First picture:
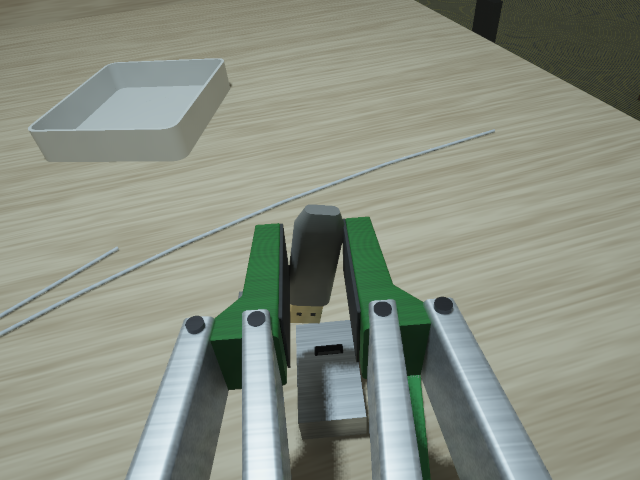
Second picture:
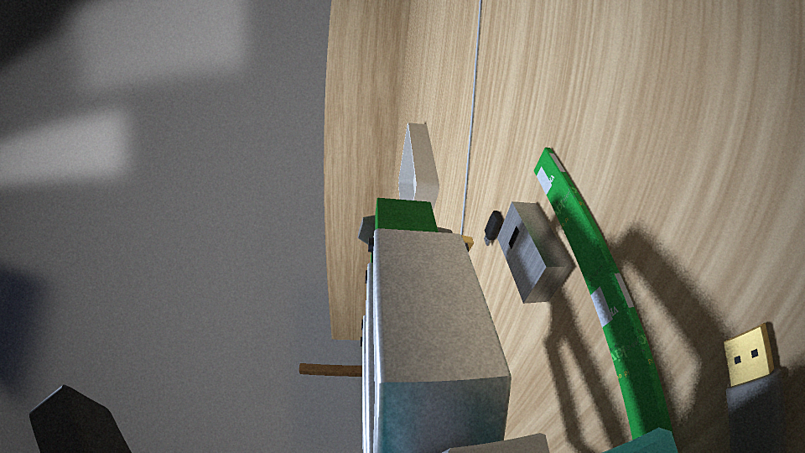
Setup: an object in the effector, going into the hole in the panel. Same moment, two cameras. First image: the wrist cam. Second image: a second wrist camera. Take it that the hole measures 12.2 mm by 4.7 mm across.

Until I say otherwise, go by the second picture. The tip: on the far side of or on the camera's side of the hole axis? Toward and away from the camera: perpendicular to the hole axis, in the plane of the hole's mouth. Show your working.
The second picture: tip at (468, 248), hole at (513, 237)
The first picture: tip at (304, 319), hole at (328, 349)
Let g be the gap along the axis, d the offset away from the second picture's camera, and s the offset downward in the second picture
s ≈ 5.8 mm
In the second picture it looks 22.5 mm out along the axis: 0.88 g + 0.47 d - 0.01 s = 22.5
In the first picture it looks -8.2 mm across the axis (right is positive): -0.68 d - 0.74 s = -8.2
Solving: g = 22.6 mm, d = 5.7 mm
Answer: Far side
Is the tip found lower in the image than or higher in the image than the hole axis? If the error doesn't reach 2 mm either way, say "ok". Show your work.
Tip at (468, 248), hole at (513, 237)
Gap along the axis ≈ 22.5 mm
Pushed straight in, it lands at (508, 249)
Its miss has a component of 11.5 px down in the image
Scale that way ≈ 1.97 px/mm
Offset = 11.5 / 1.97 = 5.8 mm
Answer: Lower
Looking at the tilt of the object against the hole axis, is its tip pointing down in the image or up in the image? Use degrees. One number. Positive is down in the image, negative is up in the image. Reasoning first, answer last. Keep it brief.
Tip at (468, 248)
50 mm back along its center line: (368, 229)
If it were straight, that would be at (365, 246)
The difference has a component of 16.8 px up in the image
At about 2.19 px/mm, that's 16.8 / 2.19 = 7.7 mm
Its tail end leans asin(7.7 / 50) = 9° that way, so its tip points down in the image
Answer: 9
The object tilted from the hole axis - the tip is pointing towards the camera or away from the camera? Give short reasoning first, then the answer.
If it were straight, the object would be seen about 70° from end-on
It's seen about 63° from end-on
Its tail end leans 70 - 63 = 7° towards the camera, so its tip points away from the camera
Answer: Away
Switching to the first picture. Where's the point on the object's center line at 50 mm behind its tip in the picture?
(320, 219)
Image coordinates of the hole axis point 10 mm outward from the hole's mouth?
(327, 336)
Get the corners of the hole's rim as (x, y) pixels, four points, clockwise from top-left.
(314, 346), (342, 343), (343, 353), (314, 356)
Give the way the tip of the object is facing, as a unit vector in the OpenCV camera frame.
[-0.13, 0.75, 0.65]
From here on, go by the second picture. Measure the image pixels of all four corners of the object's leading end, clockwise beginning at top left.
(472, 236), (474, 243), (463, 260), (461, 253)
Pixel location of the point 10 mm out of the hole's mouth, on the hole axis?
(496, 237)
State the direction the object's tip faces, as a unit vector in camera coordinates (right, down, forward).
[0.95, 0.19, 0.25]
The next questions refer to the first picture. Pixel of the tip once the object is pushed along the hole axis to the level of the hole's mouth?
(309, 351)
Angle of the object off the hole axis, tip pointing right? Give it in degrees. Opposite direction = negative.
-12
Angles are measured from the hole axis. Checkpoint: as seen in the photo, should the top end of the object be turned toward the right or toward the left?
left
